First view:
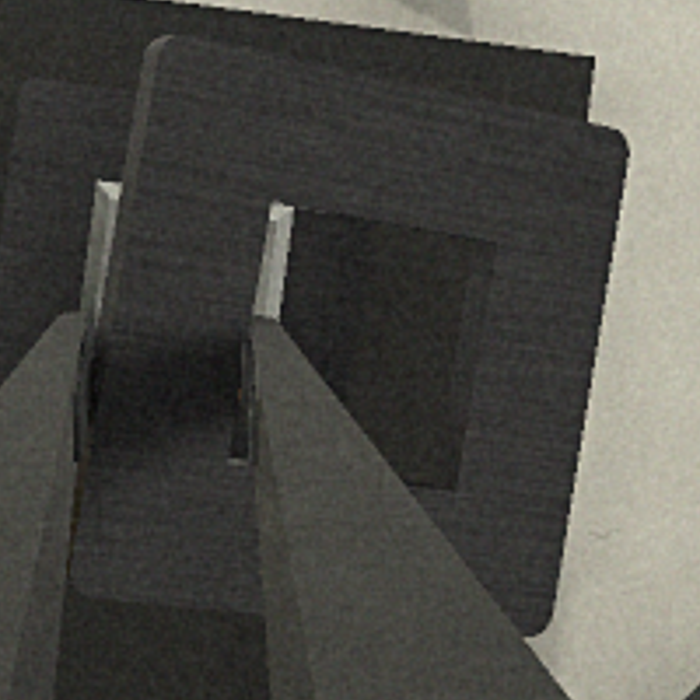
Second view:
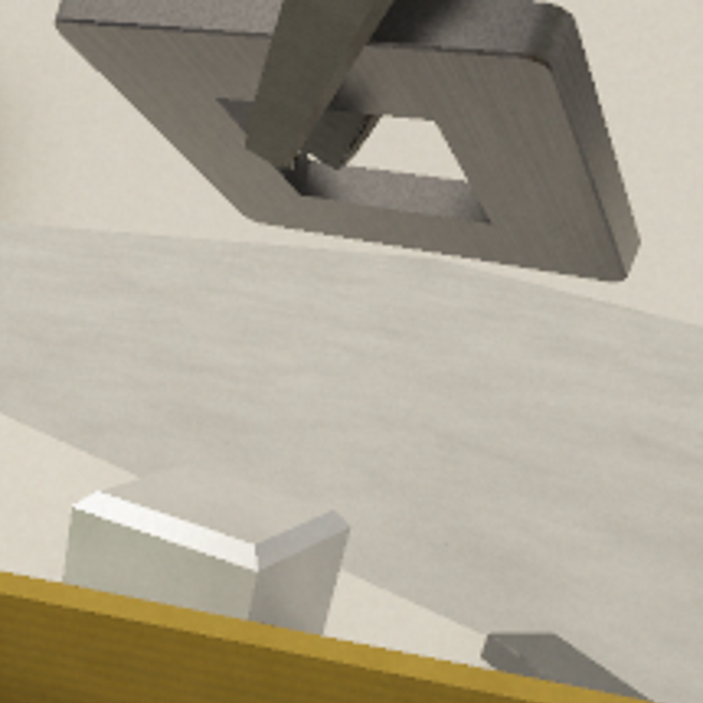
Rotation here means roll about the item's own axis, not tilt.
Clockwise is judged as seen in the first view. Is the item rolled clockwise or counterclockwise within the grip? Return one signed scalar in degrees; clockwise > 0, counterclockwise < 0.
+10
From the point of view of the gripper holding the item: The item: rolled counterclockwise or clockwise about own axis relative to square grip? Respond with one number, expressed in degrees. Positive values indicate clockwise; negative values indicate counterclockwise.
+10
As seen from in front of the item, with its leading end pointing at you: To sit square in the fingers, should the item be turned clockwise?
Yes
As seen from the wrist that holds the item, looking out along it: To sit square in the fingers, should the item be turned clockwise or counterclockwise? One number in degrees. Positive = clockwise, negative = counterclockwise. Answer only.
-10
